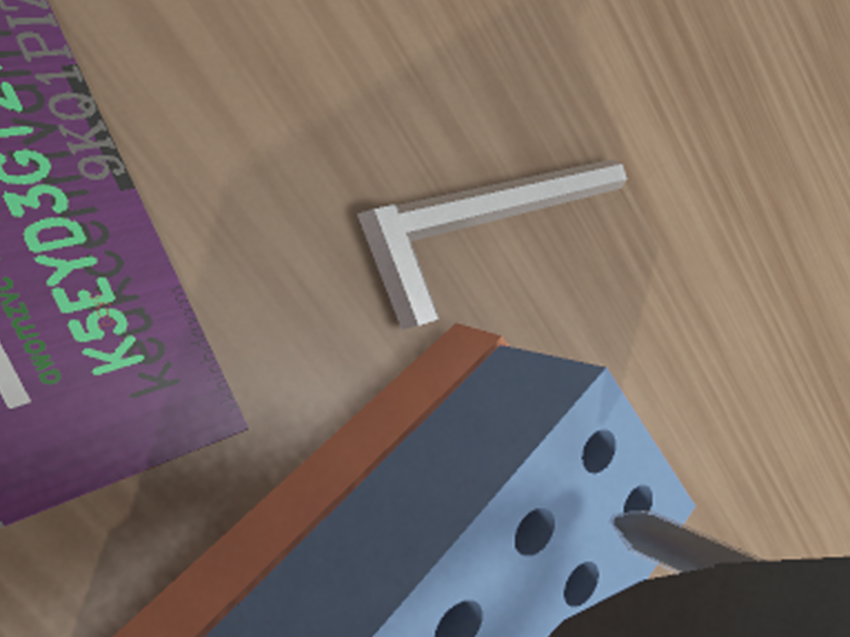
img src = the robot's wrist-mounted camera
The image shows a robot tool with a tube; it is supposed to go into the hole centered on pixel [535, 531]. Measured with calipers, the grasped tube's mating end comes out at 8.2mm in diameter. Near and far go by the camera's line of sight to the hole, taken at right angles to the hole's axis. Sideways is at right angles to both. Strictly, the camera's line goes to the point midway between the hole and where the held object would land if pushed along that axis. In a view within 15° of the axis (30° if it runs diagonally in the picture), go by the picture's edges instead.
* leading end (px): [613, 518]
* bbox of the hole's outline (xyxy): [514, 507, 554, 556]
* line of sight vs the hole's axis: 45°
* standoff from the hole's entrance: 10.9 mm
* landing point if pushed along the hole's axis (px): [573, 505]
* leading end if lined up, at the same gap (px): [575, 546]

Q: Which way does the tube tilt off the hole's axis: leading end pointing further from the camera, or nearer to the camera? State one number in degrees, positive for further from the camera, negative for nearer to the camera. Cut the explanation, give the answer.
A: -4

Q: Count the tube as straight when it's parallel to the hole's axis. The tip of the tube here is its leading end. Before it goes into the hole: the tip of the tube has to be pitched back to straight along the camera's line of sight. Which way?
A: Away from the lens

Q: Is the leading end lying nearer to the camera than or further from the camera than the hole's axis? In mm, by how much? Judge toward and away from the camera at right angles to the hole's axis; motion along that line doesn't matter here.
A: further, 6.5 mm

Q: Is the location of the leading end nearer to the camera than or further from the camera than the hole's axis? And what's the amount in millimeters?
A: further, 6.5 mm

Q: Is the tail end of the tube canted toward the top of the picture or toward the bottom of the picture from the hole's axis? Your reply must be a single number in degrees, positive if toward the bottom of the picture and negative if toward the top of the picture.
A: +4

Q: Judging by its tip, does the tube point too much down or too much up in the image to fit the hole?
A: up
